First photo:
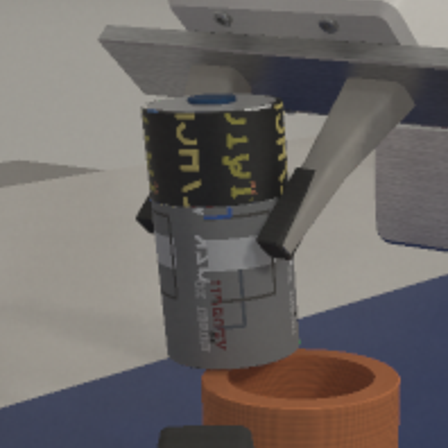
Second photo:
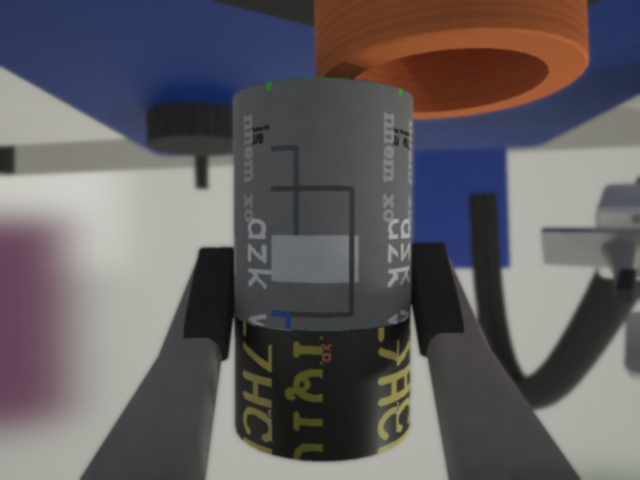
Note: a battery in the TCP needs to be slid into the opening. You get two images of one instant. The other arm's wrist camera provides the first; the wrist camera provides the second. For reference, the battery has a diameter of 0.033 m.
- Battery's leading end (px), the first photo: (234, 348)
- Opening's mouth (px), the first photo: (301, 375)
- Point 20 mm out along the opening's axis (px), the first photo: (301, 295)
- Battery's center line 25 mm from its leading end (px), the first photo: (225, 252)
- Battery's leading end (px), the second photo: (322, 100)
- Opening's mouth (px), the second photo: (444, 86)
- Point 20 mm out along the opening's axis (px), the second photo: (447, 192)
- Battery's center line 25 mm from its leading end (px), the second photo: (322, 234)
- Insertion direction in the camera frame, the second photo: [-0.02, -1.00, 0.03]
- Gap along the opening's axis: 2.3 mm
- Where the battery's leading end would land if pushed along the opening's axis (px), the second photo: (322, 87)
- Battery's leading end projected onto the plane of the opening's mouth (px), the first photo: (234, 357)
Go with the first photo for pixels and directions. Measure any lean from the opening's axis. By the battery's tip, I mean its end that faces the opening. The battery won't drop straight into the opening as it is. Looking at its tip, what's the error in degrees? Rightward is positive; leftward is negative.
+4°
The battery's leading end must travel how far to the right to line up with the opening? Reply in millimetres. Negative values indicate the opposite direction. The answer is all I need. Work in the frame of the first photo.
16.5
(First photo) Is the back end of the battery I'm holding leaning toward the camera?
Yes.
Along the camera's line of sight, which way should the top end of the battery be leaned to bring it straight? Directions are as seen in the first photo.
Away from the camera
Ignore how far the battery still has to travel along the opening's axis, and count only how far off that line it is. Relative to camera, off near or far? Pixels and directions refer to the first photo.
Far
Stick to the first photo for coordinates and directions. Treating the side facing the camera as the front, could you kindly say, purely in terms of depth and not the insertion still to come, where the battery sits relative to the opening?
Behind it
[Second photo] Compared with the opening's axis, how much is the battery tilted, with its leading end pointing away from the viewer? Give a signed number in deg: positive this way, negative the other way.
-4
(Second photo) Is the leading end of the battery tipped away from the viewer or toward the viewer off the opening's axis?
Toward
